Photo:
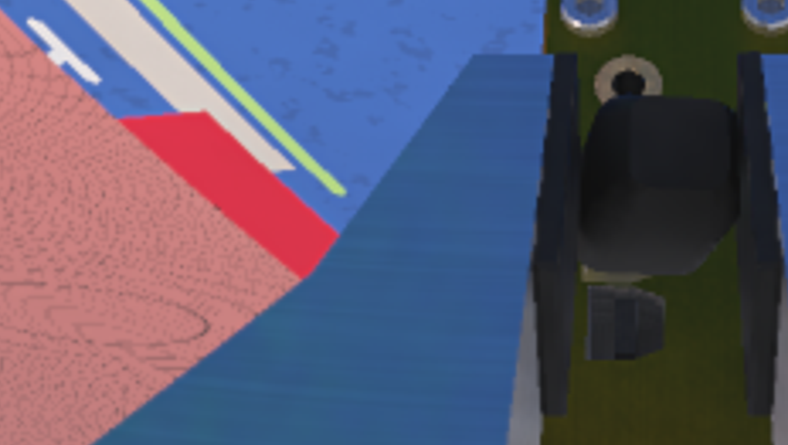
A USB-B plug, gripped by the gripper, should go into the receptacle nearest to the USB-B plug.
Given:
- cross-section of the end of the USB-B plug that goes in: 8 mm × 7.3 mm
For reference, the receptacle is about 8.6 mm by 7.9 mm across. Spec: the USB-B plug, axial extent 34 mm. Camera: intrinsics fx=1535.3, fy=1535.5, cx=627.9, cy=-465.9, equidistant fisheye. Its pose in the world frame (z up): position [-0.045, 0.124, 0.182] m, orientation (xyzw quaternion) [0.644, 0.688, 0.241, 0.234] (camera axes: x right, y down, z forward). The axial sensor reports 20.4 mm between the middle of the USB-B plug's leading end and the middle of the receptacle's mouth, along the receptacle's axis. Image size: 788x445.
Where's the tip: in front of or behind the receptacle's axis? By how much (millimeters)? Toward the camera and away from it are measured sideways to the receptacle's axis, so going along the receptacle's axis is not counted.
behind, 0.2 mm
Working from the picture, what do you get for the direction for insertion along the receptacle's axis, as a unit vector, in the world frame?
[1.00, 0.08, 0.00]
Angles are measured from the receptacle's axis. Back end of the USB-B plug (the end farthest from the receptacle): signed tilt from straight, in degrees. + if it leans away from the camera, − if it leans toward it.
-11°
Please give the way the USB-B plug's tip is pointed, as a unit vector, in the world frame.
[0.98, -0.07, -0.19]
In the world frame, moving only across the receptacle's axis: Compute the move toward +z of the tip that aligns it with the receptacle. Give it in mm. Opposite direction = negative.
0.2
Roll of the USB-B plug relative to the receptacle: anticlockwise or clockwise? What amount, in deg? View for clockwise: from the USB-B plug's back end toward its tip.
0 deg
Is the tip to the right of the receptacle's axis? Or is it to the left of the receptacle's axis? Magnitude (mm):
0.0 mm
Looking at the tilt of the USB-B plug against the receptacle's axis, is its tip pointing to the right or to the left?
left
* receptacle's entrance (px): (625, 322)
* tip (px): (621, 243)
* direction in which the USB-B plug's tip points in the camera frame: [-0.13, 0.63, 0.76]
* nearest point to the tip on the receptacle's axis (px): (621, 245)
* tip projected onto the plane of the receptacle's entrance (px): (625, 320)
